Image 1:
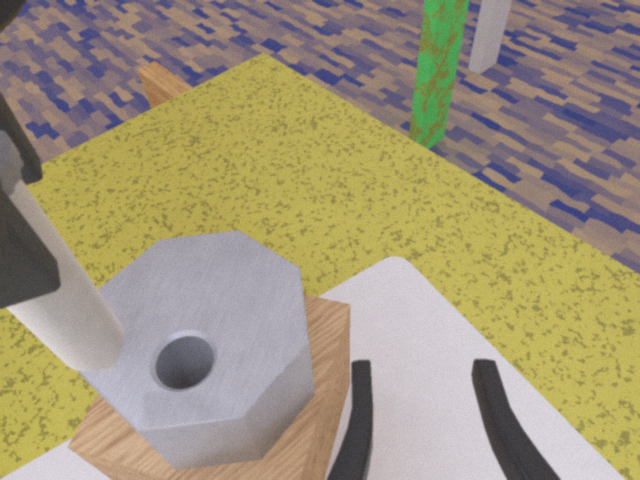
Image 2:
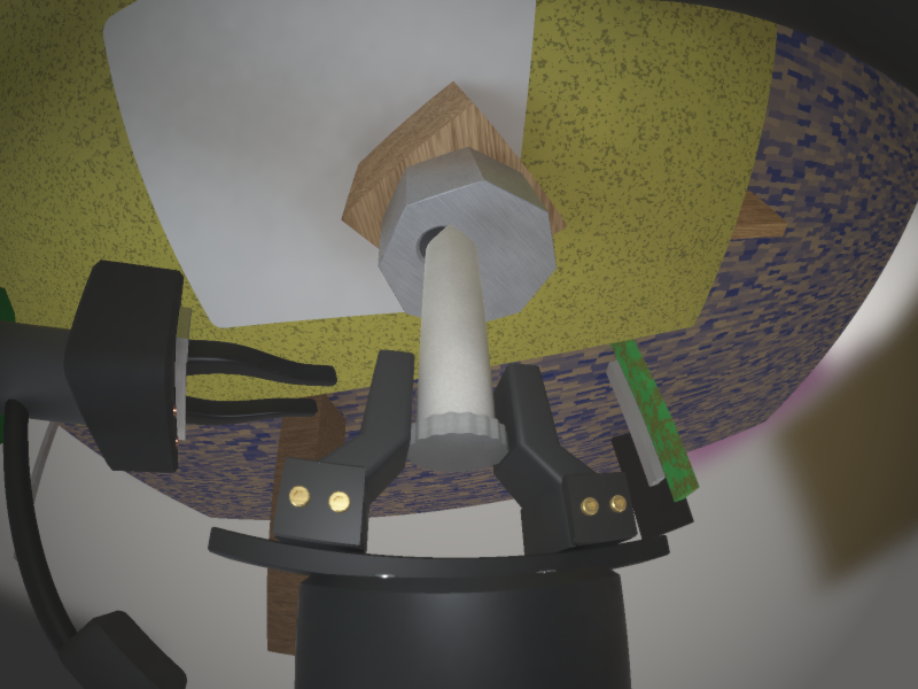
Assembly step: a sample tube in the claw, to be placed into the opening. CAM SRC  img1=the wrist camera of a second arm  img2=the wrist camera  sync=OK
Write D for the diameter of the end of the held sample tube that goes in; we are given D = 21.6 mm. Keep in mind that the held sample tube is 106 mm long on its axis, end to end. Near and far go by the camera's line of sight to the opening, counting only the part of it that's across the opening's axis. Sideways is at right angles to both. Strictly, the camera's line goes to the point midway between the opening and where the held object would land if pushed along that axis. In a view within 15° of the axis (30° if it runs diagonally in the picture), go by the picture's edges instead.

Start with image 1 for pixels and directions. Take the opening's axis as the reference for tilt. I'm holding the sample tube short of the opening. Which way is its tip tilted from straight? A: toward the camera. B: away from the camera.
B
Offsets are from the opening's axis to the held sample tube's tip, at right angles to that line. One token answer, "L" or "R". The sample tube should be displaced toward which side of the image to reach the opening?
R
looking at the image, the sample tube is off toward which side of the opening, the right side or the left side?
the left side
